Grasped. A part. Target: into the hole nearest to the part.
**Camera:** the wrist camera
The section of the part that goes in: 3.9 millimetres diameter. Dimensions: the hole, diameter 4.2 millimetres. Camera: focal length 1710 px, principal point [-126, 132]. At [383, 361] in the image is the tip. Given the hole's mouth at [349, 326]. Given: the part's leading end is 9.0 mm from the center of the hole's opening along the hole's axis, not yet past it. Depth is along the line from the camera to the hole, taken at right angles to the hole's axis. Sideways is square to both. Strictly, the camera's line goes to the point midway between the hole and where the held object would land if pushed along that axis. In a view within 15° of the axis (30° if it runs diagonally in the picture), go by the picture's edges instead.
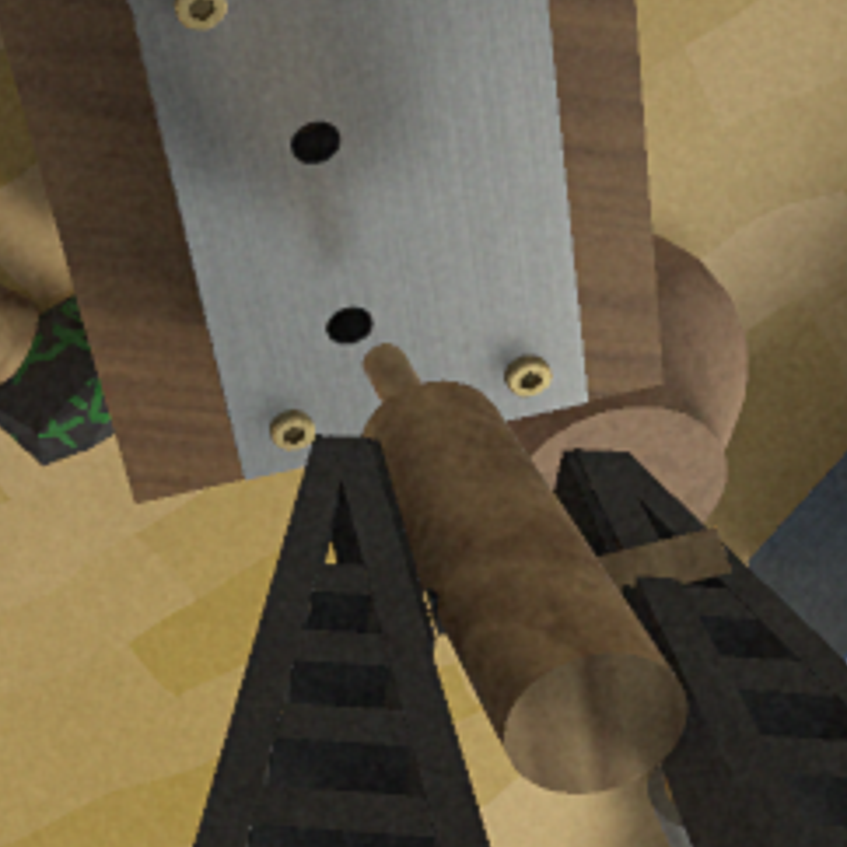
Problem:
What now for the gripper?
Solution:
Tilt the part's rear end 4° left and 5° away from the camera, pivoting on its tip. Move the part 0.15 cm left and 0.24 cm away from the camera. Then slide it straight in.
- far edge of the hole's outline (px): [356, 342]
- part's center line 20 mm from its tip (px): [462, 496]
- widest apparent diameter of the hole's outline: 46 px
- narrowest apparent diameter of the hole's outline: 35 px
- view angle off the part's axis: 36°
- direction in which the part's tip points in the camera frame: [-0.04, -0.41, 0.91]
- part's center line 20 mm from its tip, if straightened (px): [453, 517]
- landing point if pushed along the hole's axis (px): [356, 301]
